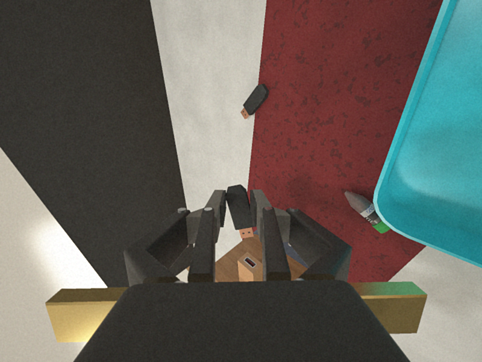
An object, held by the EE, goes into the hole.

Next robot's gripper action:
Swing the object's rear end 10° right and 5° towards the camera, pivoting on its leading end. Twist it 46° clockwise, as seen from its rear end. Move the object 2 mm right and 3 mm away from the camera. Then push it straight in.
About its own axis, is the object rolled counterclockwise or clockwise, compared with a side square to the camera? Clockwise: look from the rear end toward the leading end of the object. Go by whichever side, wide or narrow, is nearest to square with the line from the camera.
clockwise
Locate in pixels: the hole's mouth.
[250, 262]
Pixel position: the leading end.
[247, 236]
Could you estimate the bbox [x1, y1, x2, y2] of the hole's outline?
[244, 257, 256, 267]
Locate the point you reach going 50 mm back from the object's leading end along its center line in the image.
[234, 189]
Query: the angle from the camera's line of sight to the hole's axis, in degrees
36°
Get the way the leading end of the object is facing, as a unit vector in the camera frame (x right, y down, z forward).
[0.22, 0.88, 0.41]
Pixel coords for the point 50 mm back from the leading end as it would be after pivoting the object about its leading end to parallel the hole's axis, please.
[245, 190]
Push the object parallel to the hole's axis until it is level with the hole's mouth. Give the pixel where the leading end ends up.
[248, 265]
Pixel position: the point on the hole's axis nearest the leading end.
[249, 233]
